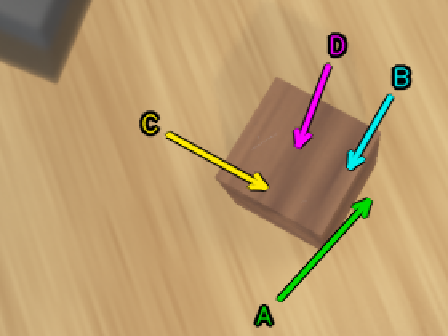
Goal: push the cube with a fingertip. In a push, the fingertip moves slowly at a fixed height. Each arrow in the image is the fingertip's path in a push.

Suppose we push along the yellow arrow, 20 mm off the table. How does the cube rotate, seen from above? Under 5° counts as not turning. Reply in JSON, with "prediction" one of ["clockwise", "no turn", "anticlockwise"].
{"prediction": "anticlockwise"}
